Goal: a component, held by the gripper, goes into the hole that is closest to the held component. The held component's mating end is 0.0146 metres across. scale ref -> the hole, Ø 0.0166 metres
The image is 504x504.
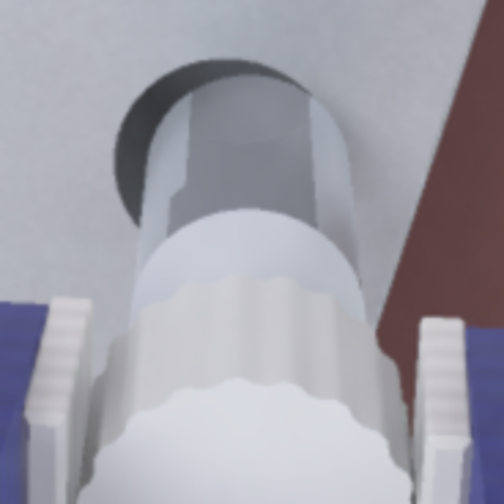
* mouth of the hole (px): (226, 165)
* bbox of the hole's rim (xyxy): [114, 58, 339, 268]
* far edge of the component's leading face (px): (237, 250)
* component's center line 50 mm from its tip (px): (247, 467)
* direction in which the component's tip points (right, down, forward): [0.06, -0.35, 0.93]
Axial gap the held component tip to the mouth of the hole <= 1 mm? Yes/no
yes
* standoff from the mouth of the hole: 0.5 mm
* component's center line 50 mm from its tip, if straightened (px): (210, 498)
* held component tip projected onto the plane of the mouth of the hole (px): (248, 164)
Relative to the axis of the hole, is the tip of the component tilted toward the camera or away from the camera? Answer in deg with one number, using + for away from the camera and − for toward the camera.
3
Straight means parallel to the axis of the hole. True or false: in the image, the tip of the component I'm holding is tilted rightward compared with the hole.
False
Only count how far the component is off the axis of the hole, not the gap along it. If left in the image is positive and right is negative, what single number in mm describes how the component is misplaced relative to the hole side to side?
-1.6 mm
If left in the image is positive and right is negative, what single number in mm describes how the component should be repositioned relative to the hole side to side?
+1.6 mm
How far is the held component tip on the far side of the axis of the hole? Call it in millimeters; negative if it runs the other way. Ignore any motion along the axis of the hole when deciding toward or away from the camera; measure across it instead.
-0.3
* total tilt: 3 degrees
